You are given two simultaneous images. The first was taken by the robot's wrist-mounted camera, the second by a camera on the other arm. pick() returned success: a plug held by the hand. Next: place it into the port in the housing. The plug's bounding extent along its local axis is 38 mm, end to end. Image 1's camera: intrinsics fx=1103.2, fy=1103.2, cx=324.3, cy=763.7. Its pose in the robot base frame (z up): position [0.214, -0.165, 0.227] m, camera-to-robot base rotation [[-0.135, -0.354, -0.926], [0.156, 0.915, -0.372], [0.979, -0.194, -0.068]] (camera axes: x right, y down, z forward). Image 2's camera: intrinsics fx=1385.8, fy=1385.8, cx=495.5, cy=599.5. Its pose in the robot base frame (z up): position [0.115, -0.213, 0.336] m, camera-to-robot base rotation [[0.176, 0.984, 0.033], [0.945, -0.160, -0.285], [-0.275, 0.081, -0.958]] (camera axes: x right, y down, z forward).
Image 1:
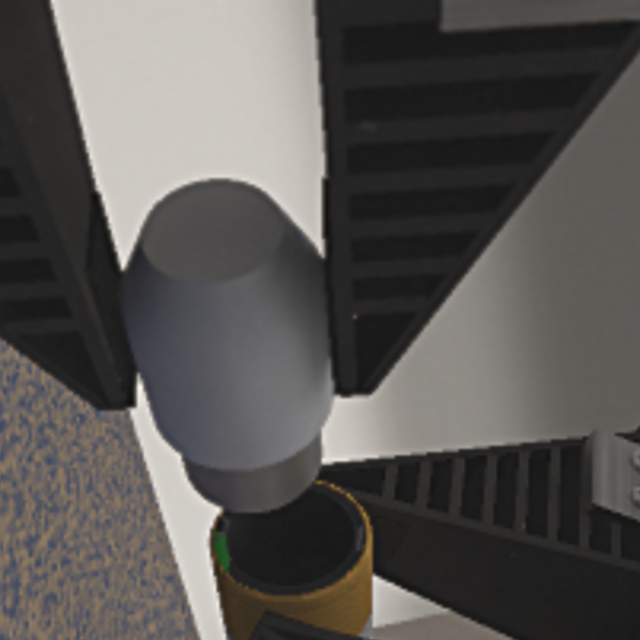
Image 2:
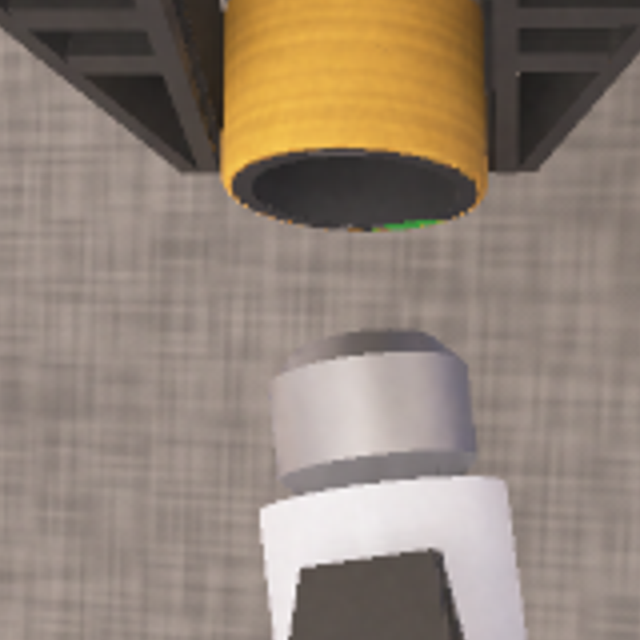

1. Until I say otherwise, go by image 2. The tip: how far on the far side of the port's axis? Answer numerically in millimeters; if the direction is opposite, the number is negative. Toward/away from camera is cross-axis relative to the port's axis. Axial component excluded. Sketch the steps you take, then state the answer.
Image 2: tip at (364, 347), port at (356, 193)
Image 1: tip at (255, 468), port at (289, 535)
Let g be the gap along the axis, d the offset away from image 2's camera, and s the offset to the right in image 2
s ≈ 0.8 mm
In image 2 it looks 13.5 mm out along the axis: 0.95 g + 0.32 d = 13.5
In image 1 it looks -3.7 mm across the axis (right is positive): -0.94 d - 0.33 s = -3.7
Solving: g = 13.0 mm, d = 3.7 mm
=> 3.7

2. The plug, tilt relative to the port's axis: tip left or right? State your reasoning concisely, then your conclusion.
Tip at (364, 347)
10 mm back along its center line: (377, 455)
If it were straight, that would be at (363, 456)
The difference has a component of 14.2 px right
At about 11.02 px/mm, that's 14.2 / 11.02 = 1.3 mm
Its tail end leans asin(1.3 / 10) = 7° that way, so its tip points left
=> Left

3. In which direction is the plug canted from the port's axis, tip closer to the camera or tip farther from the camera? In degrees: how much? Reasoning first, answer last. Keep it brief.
If it were straight, the plug would be seen about 78° from end-on
It's seen about 77° from end-on
Its tail end leans 78 - 77 = 1° closer to the camera, so its tip points farther from the camera
=> Farther, 1 degree
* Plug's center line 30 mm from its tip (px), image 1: (223, 290)
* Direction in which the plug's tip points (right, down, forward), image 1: [0.06, 0.39, 0.92]
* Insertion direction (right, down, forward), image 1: [0.04, 0.51, 0.86]
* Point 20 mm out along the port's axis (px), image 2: (354, 416)
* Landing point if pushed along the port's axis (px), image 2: (364, 206)
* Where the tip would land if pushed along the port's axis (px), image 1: (264, 535)

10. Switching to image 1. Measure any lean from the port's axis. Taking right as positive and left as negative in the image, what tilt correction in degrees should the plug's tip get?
-2°

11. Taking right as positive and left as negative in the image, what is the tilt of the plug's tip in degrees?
2°
